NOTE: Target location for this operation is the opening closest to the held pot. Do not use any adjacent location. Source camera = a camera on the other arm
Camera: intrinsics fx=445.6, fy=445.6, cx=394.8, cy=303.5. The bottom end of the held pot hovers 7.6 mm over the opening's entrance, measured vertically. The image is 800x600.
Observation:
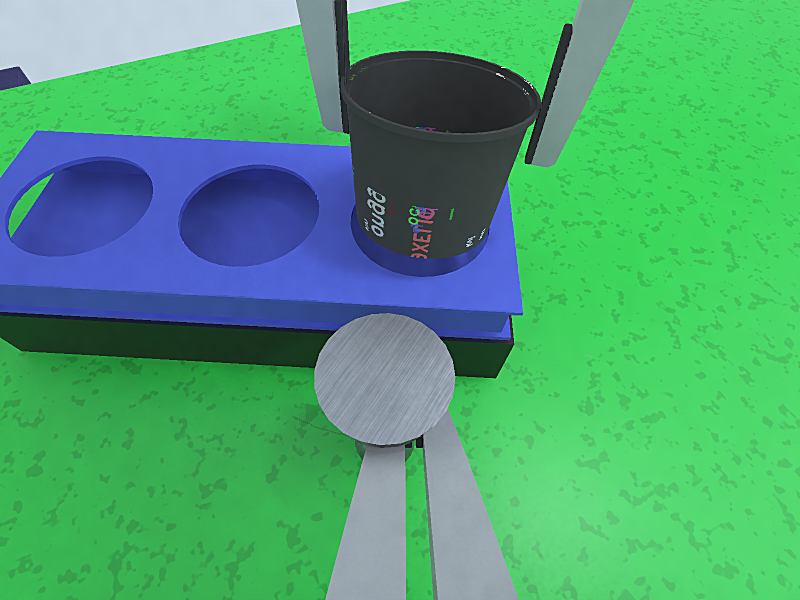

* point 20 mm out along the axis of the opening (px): (423, 181)
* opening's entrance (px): (420, 220)
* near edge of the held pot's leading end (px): (419, 258)
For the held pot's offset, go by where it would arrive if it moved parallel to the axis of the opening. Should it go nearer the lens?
No
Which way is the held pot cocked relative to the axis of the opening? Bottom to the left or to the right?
left
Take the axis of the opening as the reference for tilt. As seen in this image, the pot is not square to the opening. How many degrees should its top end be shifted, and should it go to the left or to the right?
2 degrees, to the left
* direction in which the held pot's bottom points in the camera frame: [-0.07, 0.67, 0.74]
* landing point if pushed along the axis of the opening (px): (421, 228)
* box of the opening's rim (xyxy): [350, 172, 489, 276]
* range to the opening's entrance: 17.7 cm
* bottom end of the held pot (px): (423, 214)
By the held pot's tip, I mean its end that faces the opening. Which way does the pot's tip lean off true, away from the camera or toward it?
Toward
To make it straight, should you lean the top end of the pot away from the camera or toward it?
toward
